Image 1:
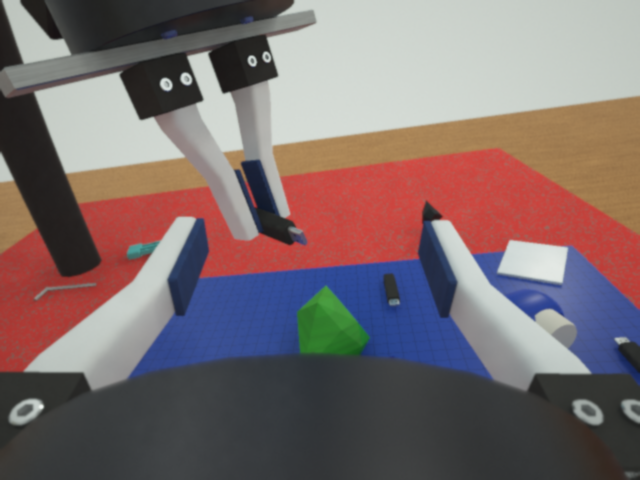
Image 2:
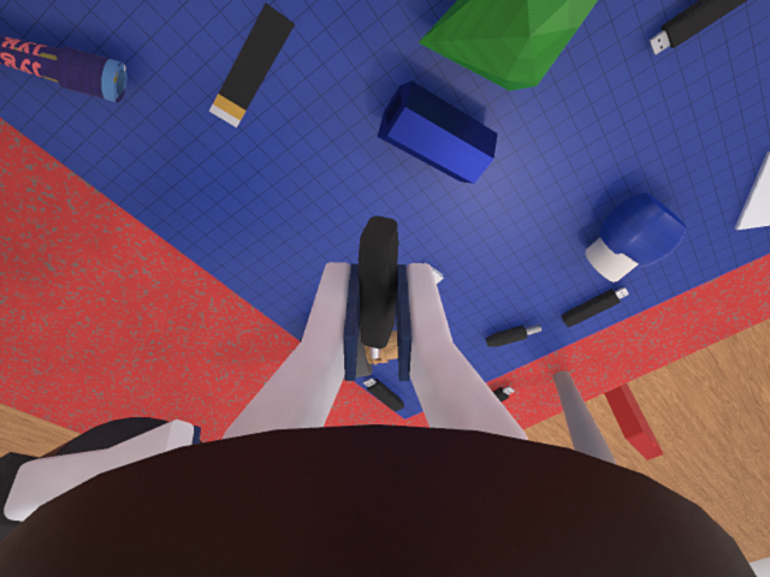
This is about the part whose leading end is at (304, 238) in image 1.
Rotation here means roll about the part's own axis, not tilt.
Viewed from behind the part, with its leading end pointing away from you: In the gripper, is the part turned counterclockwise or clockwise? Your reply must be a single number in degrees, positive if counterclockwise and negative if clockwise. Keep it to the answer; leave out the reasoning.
-17
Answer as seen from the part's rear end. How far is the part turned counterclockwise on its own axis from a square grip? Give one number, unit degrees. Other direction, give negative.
-17
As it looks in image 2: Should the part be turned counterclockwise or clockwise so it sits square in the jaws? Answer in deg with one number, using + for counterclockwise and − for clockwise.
17
